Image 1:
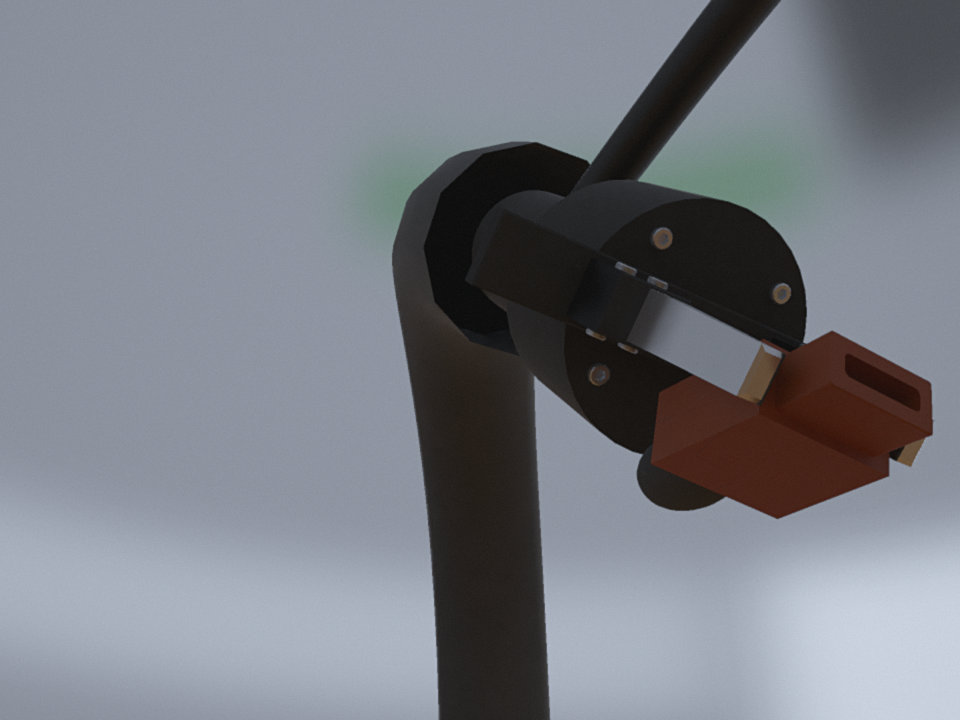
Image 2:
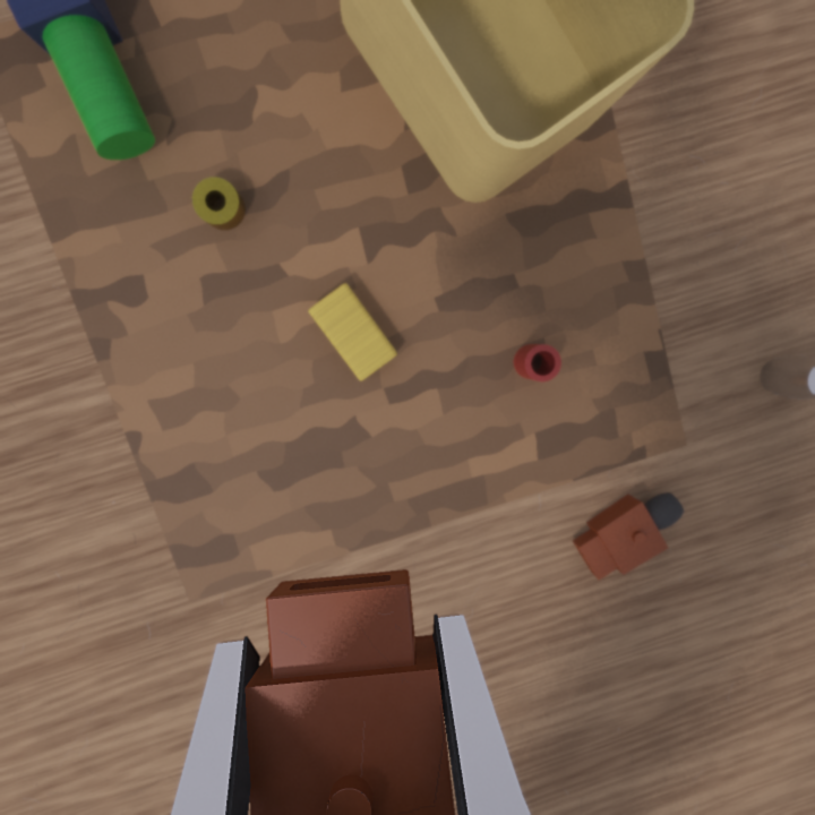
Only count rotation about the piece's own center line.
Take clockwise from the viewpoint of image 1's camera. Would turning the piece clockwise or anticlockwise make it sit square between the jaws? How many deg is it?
Anticlockwise, 4 degrees
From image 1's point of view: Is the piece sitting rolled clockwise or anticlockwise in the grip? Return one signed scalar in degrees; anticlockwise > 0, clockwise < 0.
-4
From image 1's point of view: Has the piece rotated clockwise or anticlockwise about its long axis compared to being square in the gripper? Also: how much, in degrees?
Clockwise, 4 degrees
